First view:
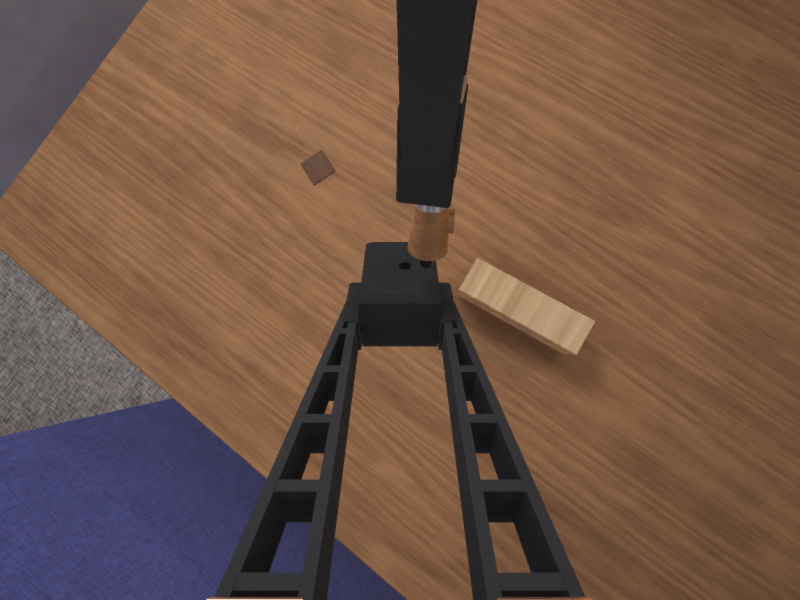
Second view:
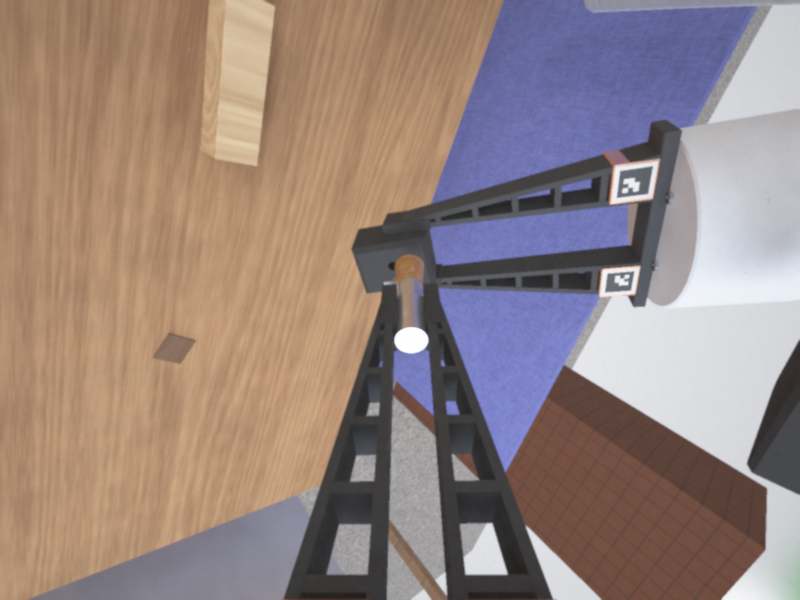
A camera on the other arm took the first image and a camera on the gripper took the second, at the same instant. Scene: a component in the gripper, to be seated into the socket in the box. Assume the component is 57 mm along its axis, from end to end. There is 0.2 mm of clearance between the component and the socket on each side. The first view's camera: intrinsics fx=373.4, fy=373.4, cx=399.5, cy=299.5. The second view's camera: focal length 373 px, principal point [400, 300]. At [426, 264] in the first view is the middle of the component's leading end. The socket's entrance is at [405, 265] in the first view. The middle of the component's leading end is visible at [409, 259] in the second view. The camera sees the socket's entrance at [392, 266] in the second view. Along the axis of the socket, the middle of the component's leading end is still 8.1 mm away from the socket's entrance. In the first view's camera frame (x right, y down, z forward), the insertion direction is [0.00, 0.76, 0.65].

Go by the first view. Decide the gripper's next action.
Swing the component's back end 5° away from the camera, pivoting on its tip. Move the component 7.7 mm left and 10.3 mm away from the camera. Then push it straight in.
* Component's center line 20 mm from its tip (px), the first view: [430, 214]
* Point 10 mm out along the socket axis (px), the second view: [390, 277]
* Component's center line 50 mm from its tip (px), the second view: [410, 327]
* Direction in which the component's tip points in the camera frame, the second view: [0.01, -0.58, 0.81]
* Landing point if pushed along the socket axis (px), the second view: [410, 251]
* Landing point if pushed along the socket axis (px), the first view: [425, 282]
